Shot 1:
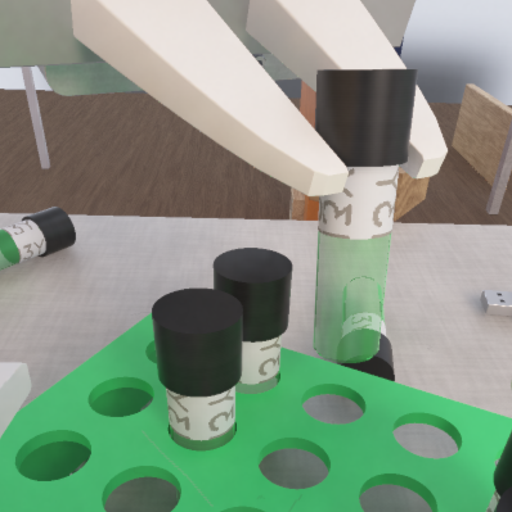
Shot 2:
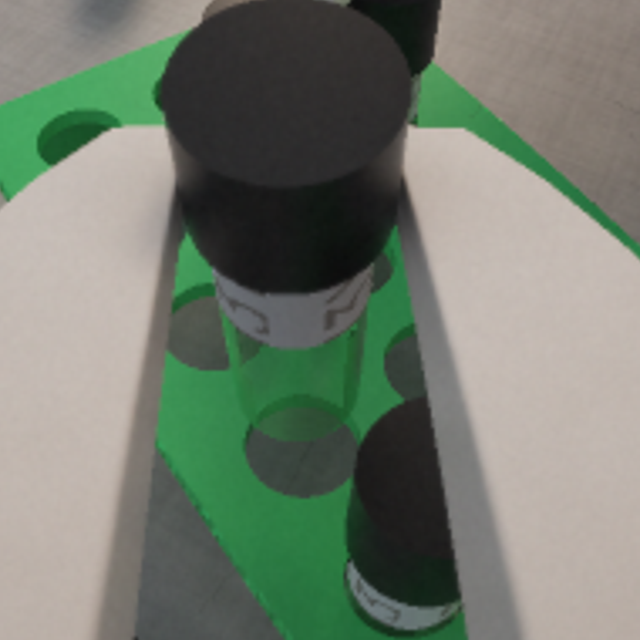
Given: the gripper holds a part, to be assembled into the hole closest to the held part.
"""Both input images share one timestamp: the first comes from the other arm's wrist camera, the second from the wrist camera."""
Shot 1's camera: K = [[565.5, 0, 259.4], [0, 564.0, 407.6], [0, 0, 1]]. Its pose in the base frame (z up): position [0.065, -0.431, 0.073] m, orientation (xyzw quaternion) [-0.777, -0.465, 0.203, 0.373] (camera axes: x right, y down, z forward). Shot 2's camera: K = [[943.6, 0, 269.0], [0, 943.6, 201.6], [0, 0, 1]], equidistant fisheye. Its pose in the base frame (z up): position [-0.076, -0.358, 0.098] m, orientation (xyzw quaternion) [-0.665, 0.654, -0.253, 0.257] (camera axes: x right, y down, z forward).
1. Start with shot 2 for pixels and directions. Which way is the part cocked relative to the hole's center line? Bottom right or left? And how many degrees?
2 degrees right

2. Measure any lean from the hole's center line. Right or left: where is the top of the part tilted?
left

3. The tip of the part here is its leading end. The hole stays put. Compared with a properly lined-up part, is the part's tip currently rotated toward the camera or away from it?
The tip is rotated 9° away from the camera.

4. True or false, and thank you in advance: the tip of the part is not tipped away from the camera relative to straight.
False
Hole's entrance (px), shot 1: (333, 403)
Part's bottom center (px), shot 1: (345, 350)
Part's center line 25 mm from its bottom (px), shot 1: (354, 238)
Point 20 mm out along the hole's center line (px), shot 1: (344, 332)
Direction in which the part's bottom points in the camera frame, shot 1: [0.01, 0.86, 0.52]
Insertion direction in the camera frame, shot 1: [-0.03, 0.77, 0.64]
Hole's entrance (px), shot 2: (303, 444)
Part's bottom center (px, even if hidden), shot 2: (297, 386)
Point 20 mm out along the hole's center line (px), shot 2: (308, 363)
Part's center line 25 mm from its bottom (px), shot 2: (293, 286)
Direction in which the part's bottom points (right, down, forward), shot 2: [0.04, 0.55, 0.83]
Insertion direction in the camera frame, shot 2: [0.00, 0.67, 0.74]
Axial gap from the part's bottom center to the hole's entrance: 15 mm
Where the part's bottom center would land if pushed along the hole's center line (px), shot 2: (294, 445)
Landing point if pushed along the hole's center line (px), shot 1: (337, 401)

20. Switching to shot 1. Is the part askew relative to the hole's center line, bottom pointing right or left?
Right

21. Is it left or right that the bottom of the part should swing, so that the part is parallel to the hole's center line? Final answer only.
Left

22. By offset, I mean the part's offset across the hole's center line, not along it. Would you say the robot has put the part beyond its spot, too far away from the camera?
Yes
